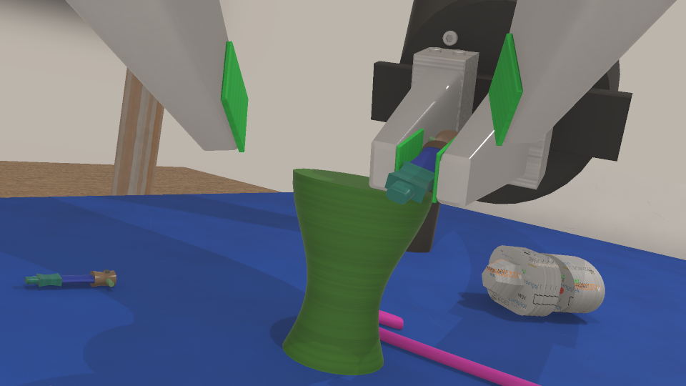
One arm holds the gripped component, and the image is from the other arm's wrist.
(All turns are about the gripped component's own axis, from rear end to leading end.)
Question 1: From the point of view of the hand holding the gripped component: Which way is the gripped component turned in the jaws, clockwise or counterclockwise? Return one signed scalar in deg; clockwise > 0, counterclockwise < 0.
-12.2

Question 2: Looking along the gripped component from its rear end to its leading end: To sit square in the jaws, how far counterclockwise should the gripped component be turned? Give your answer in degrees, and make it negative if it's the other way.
-12.2
